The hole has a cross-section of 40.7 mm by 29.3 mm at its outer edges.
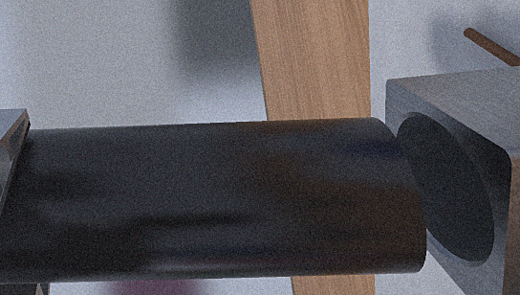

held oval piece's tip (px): (387, 188)
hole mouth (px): (432, 183)
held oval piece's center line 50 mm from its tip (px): (171, 195)
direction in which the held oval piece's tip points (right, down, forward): [1.00, -0.04, -0.03]
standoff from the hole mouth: 10.6 mm
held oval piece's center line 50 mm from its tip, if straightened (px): (172, 209)
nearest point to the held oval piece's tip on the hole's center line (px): (386, 187)
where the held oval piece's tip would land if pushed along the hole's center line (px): (433, 183)
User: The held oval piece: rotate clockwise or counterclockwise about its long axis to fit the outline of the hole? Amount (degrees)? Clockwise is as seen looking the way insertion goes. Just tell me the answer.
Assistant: counterclockwise, 22 deg
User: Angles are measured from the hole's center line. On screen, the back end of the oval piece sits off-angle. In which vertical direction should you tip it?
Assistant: Down
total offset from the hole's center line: 0.4 mm
